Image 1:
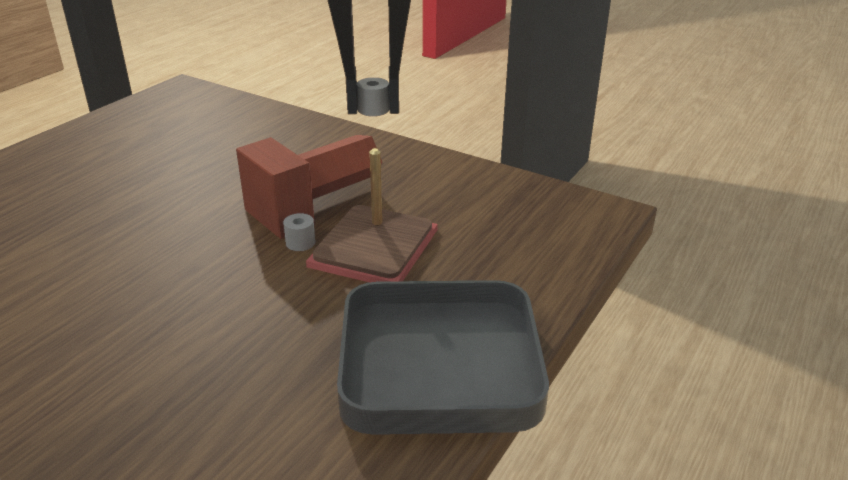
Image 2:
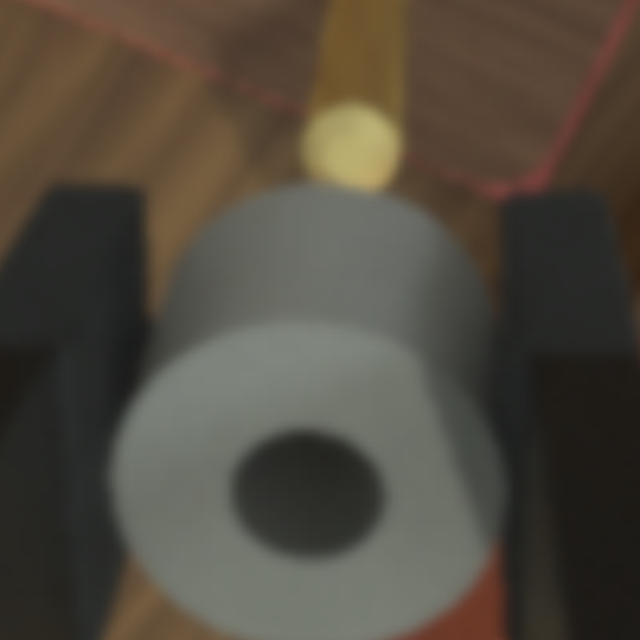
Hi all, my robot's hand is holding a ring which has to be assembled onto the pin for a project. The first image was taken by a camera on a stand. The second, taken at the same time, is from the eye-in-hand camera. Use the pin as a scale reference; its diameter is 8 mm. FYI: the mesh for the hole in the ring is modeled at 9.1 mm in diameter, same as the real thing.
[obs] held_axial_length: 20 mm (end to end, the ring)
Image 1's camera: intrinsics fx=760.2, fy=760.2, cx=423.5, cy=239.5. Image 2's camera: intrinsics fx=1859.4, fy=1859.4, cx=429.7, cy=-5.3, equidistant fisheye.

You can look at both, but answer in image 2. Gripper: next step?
It's lined up and straight, so guide it straight on.
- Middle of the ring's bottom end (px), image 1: (373, 110)
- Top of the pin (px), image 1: (374, 149)
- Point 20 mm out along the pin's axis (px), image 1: (374, 125)
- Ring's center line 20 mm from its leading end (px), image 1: (372, 83)
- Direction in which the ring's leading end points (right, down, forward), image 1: [-0.01, 0.83, 0.55]
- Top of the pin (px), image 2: (349, 159)
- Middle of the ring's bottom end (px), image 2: (327, 336)
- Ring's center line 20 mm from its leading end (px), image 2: (307, 495)
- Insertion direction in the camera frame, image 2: [0.01, -0.29, 0.96]
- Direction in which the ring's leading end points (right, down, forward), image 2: [0.01, -0.29, 0.96]
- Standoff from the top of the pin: 32 mm
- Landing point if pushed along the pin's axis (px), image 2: (349, 159)
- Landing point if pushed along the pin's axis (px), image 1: (374, 149)
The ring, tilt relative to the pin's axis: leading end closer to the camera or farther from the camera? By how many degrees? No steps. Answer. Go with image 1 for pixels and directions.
0°
